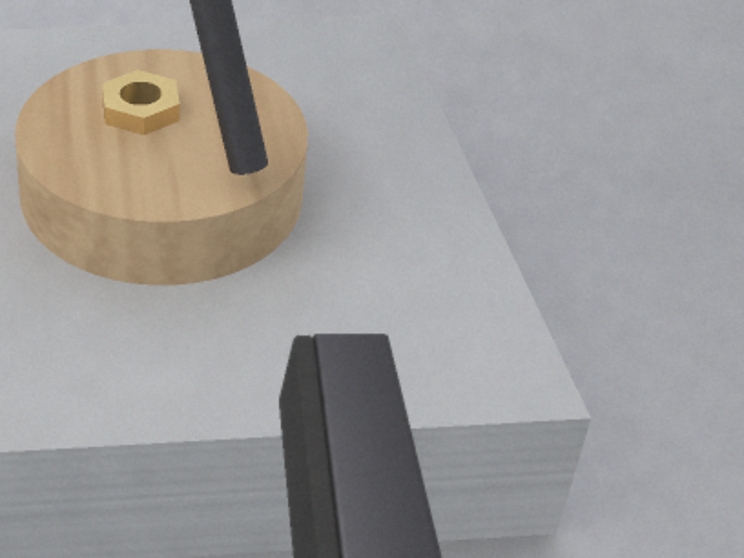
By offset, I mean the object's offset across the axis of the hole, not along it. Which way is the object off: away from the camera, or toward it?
toward
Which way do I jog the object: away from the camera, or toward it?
away
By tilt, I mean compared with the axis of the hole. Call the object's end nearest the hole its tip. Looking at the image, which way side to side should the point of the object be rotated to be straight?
Left
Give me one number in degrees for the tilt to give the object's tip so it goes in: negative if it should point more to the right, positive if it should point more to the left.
+14.3°
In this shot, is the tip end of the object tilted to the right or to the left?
It's tilted to the right.
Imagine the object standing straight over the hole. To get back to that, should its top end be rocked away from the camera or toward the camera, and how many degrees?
Toward the camera, 15.0 degrees.
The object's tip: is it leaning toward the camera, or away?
toward
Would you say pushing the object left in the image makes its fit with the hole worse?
No
